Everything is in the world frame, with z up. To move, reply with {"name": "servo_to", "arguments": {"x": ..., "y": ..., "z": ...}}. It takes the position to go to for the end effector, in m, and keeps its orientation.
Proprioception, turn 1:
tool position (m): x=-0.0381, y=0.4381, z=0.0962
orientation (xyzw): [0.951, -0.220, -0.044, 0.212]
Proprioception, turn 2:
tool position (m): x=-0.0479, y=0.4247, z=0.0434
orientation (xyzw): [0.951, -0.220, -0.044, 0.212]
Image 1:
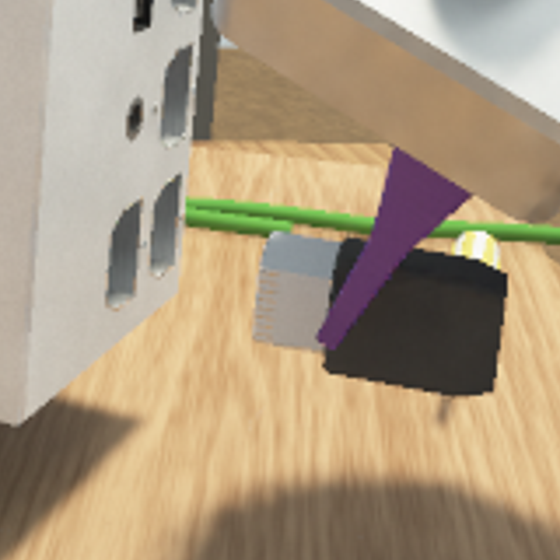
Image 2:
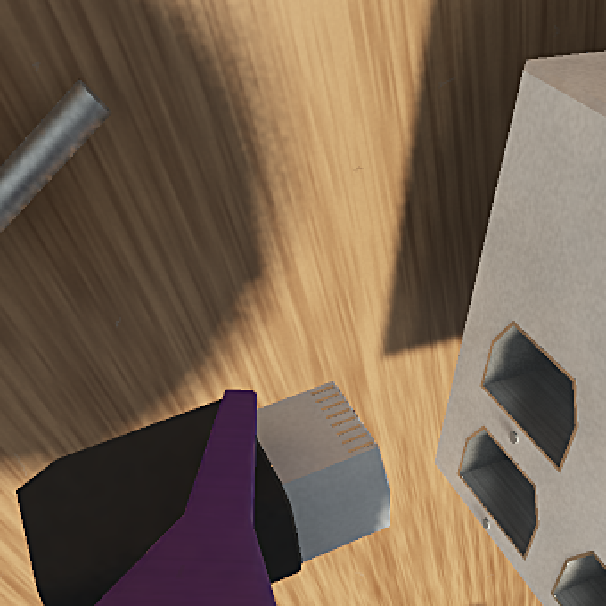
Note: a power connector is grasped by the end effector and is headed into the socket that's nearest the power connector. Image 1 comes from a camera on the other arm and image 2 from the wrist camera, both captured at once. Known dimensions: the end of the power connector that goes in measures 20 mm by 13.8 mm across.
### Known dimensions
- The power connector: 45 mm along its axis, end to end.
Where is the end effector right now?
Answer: x=-0.0479, y=0.4247, z=0.0434
